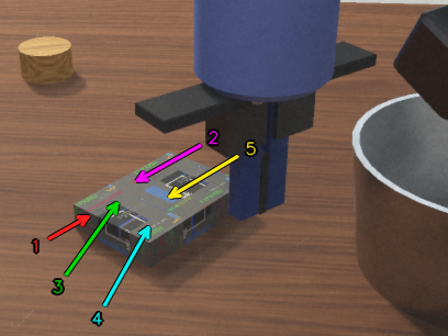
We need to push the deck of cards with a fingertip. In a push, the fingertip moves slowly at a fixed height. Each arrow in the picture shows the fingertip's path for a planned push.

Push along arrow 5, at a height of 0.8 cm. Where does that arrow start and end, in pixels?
From (237, 156) to (170, 196)

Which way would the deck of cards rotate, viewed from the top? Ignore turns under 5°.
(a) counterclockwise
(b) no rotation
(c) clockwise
b
